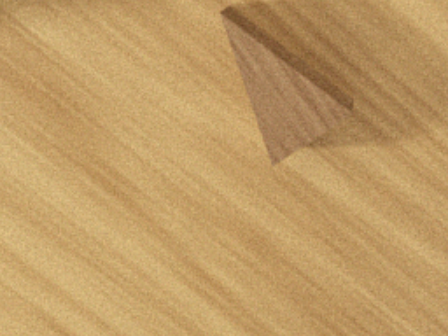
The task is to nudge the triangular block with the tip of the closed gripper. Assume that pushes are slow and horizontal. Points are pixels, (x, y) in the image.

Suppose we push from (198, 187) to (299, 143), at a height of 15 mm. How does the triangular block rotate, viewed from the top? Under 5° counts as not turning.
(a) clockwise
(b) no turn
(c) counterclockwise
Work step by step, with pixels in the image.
In the image, it goes mostly right.
The center of mass is at (285, 91).
The push's line passes below the center of mass.
Pushing right, below the center of mass, turns it counterclockwise.
Answer: c
